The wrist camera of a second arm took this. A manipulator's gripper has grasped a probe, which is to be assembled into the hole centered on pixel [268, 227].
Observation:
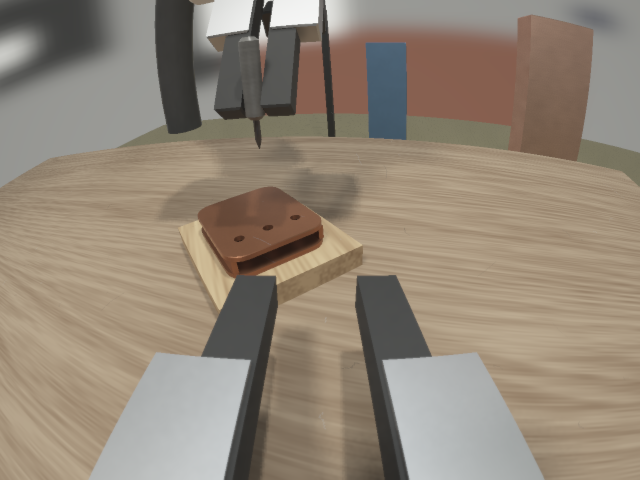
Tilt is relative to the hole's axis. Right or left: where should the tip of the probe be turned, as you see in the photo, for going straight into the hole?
right

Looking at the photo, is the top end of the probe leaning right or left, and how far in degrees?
Right, 2°

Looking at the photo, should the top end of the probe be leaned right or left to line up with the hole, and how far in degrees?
Left, 2°

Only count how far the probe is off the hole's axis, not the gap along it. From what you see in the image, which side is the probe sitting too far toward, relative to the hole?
The right

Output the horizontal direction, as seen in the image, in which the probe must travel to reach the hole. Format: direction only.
left

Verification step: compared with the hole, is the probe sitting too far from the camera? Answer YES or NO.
YES
